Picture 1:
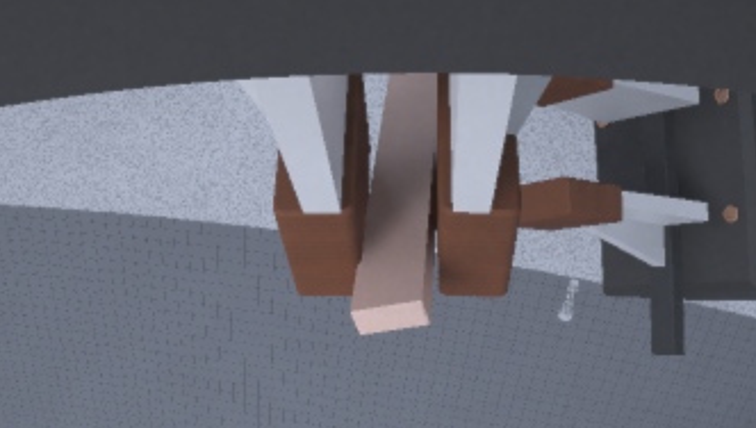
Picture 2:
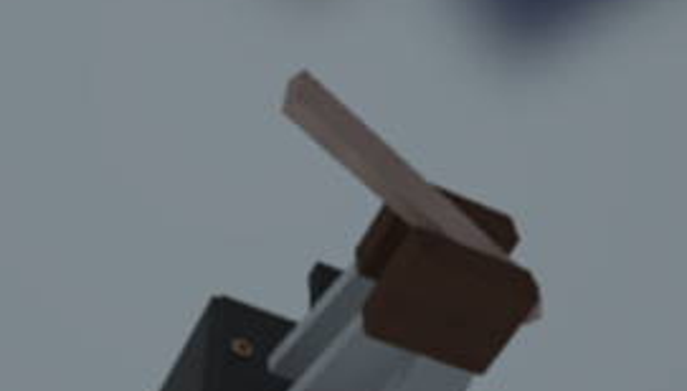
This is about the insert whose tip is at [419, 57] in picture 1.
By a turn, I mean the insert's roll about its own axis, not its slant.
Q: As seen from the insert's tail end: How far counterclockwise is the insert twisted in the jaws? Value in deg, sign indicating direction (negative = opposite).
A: 14.4
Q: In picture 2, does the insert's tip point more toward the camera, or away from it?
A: Toward
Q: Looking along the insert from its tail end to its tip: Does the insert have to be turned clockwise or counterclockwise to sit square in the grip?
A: Clockwise
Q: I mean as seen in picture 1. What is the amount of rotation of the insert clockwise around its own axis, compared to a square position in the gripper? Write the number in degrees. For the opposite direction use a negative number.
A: -14.4
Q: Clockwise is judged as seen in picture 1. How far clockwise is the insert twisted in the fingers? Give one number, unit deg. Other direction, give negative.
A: -14.4
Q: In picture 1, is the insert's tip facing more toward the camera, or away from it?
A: Away
